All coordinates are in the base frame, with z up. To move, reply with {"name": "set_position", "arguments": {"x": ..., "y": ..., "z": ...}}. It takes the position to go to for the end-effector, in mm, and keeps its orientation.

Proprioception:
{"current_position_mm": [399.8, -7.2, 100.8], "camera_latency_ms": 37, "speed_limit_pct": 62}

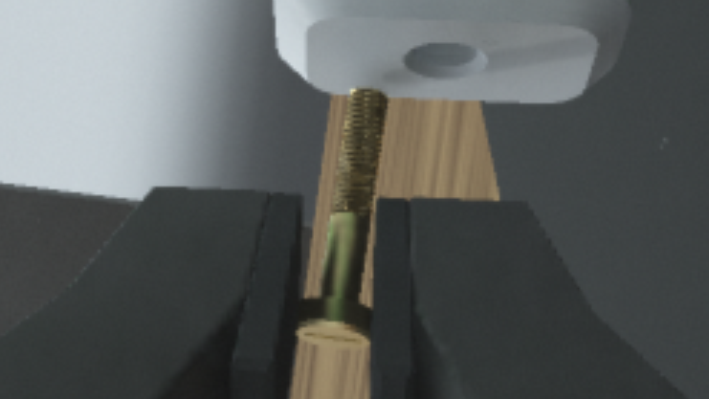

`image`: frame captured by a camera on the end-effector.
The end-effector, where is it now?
[399.8, -7.2, 100.8]
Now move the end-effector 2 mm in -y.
{"name": "set_position", "arguments": {"x": 399.8, "y": -9.2, "z": 100.8}}
